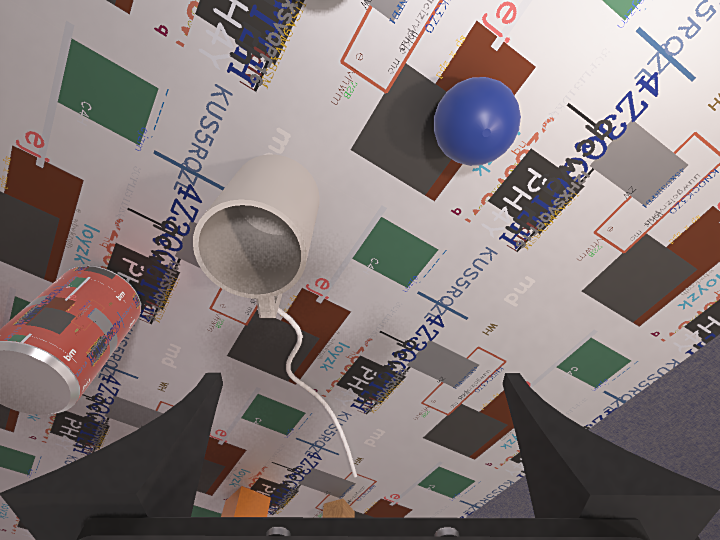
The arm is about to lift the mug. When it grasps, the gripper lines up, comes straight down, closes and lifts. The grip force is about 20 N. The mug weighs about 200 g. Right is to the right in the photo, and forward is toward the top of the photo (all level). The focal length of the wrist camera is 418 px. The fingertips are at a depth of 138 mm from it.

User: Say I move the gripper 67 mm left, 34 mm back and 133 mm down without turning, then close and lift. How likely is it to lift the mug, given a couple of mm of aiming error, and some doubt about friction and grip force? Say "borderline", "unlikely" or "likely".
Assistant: borderline

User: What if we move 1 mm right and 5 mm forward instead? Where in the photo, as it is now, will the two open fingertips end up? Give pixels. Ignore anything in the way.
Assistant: (223, 367) and (510, 367)

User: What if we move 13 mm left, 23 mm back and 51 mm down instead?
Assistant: (233, 331) and (434, 331)
